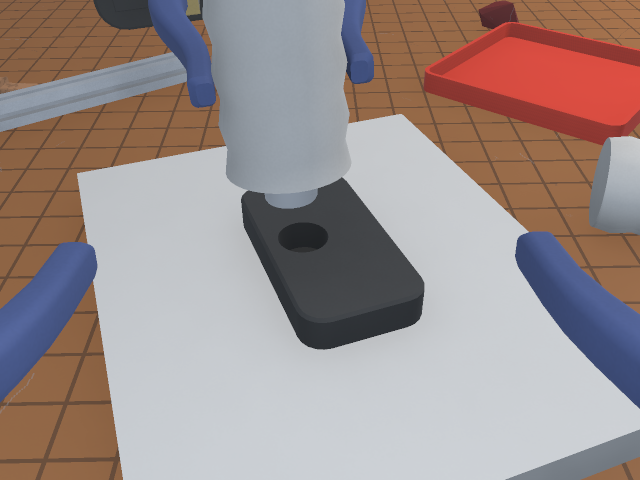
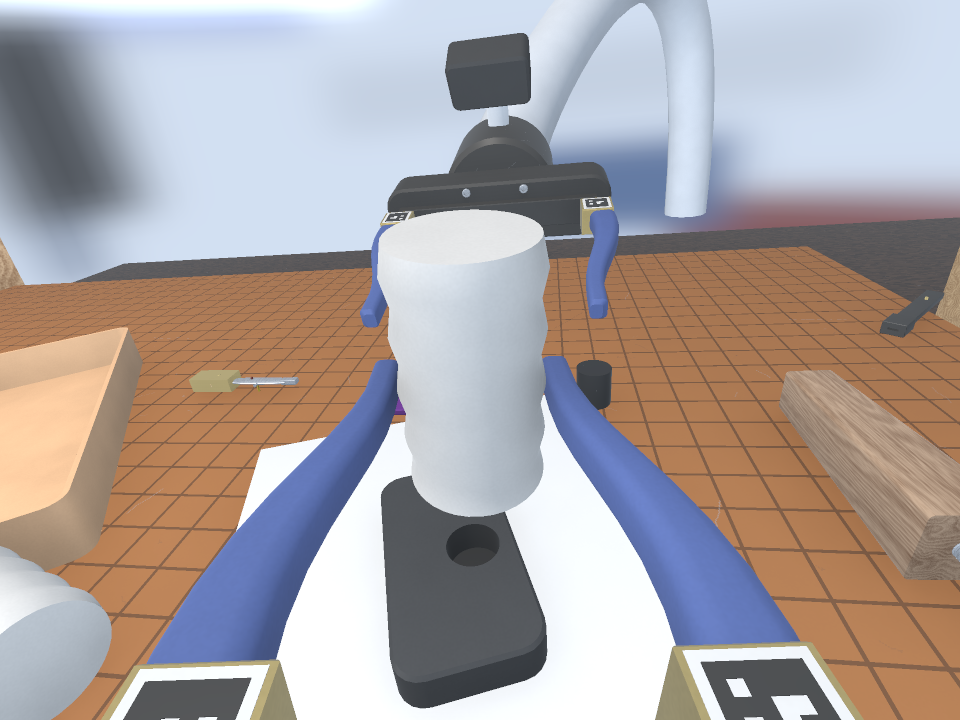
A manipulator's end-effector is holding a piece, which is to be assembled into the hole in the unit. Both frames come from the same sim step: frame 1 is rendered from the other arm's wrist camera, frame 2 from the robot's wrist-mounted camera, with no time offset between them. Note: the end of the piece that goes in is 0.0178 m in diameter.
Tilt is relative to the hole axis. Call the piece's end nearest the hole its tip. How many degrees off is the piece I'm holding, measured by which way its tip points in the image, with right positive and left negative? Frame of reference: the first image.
2.7°
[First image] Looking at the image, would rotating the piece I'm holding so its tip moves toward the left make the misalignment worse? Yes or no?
No
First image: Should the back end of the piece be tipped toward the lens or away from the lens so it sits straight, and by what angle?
Toward the lens, 6.1°
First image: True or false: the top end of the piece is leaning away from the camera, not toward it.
True
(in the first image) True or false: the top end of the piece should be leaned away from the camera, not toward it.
False
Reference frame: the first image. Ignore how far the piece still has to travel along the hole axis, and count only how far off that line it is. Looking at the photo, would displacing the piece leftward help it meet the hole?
No
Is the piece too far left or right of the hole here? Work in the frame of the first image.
left
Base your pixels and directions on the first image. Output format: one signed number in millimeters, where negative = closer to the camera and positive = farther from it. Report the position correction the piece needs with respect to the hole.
4.3
